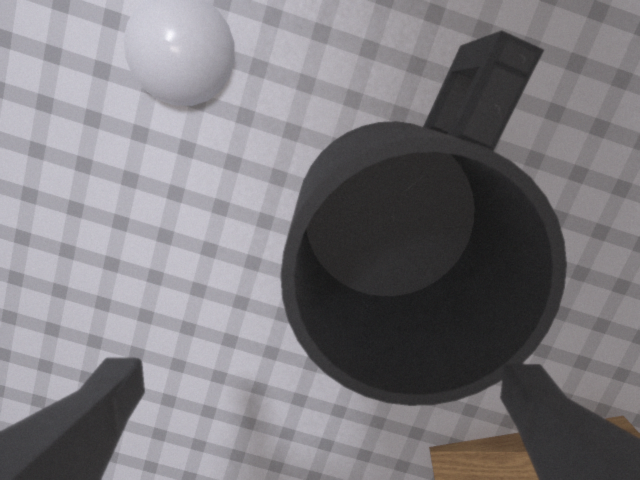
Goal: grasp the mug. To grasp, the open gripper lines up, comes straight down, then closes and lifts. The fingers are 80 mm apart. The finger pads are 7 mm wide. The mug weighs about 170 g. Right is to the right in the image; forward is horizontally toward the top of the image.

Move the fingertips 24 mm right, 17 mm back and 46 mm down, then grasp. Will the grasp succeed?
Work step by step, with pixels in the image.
Open fingertips: (274, 348) and (524, 351)
Their height above the table: 50 mm
Way in: clear.
The fingers overlap it by 25 mm from their tips.
They meet a corner or a slope.
That's too steep for friction to hold.
Answer: No
